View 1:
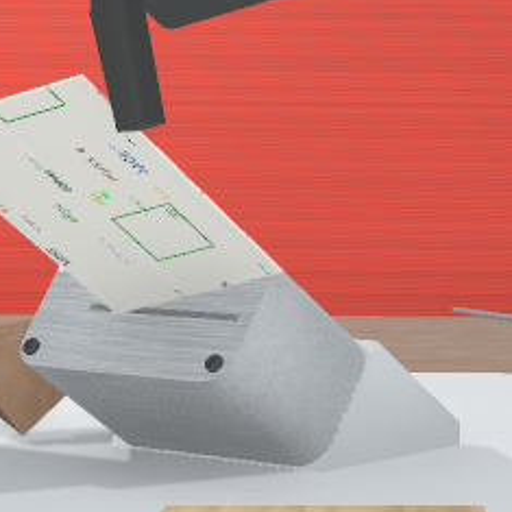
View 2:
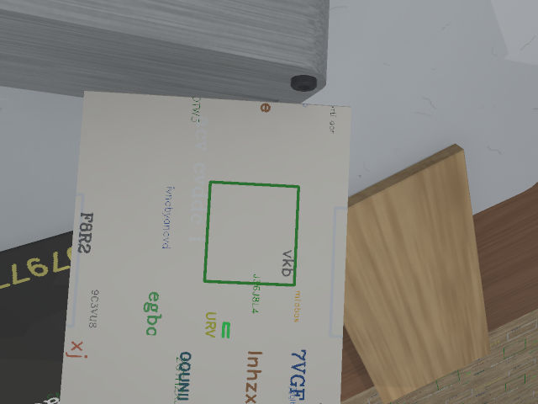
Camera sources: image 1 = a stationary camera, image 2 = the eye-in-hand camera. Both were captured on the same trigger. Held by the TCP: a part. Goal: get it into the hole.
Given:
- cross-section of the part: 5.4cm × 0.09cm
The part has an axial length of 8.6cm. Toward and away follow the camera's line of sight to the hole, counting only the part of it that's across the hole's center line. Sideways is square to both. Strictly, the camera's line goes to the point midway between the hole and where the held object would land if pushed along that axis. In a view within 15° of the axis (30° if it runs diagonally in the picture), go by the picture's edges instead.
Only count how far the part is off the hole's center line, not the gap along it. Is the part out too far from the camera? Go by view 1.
No
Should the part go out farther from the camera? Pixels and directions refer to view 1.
Yes
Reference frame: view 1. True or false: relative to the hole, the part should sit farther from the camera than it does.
True
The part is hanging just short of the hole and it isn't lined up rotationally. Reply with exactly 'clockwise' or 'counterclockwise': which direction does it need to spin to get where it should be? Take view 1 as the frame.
clockwise
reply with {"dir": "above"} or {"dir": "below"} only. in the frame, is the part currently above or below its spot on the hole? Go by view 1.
{"dir": "above"}
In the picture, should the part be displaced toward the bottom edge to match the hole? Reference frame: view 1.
Yes
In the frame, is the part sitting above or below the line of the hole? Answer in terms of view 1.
Above
